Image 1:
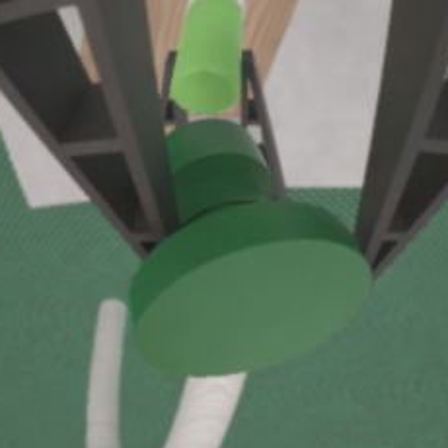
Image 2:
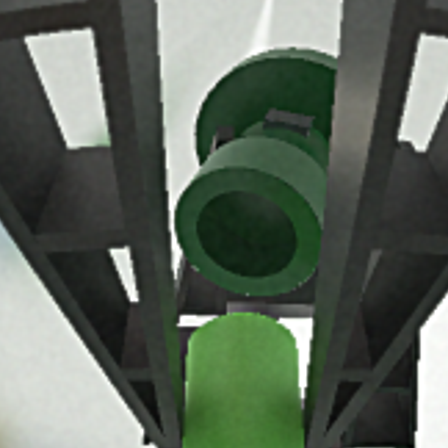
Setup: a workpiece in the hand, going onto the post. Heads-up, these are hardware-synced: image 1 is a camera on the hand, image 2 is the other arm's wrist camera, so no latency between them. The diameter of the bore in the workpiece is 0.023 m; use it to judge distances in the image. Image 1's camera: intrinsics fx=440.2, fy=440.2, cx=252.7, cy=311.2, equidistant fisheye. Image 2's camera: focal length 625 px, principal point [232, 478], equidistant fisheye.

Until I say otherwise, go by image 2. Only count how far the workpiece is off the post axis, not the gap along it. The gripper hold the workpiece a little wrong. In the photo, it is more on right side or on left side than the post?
Right side
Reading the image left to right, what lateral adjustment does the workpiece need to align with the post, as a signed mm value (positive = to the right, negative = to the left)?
-1 mm
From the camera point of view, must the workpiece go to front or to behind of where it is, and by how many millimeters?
To behind, 9 mm
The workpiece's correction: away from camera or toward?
Away from the camera.
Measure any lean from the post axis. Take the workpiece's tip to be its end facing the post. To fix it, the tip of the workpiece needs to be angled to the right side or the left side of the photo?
It needs to be angled to the right side.
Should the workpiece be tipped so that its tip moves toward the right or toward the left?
Its tip should move toward the right.
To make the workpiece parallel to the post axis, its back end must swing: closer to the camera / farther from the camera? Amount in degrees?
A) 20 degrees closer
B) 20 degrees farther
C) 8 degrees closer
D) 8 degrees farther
C
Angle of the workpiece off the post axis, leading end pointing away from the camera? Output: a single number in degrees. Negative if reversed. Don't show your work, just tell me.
-8
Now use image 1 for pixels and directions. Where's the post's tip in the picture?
[204, 93]
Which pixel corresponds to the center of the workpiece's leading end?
[203, 163]
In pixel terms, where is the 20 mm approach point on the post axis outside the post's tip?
[200, 135]
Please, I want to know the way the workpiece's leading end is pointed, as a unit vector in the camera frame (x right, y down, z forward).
[-0.28, -0.83, 0.48]
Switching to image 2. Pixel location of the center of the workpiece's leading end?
[245, 236]
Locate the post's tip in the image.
[242, 342]
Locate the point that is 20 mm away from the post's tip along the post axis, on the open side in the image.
[242, 275]
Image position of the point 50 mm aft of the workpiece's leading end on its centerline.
[293, 147]
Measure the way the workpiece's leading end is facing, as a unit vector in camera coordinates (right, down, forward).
[-0.28, 0.79, -0.55]
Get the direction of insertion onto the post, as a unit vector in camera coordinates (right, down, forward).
[0.00, 0.89, -0.45]
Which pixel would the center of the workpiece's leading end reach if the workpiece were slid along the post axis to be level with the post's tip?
[247, 313]
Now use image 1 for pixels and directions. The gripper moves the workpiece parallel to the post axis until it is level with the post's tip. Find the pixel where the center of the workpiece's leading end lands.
[208, 113]
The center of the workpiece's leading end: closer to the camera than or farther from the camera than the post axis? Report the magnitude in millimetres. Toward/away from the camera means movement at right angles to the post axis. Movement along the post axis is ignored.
Farther, 9 mm
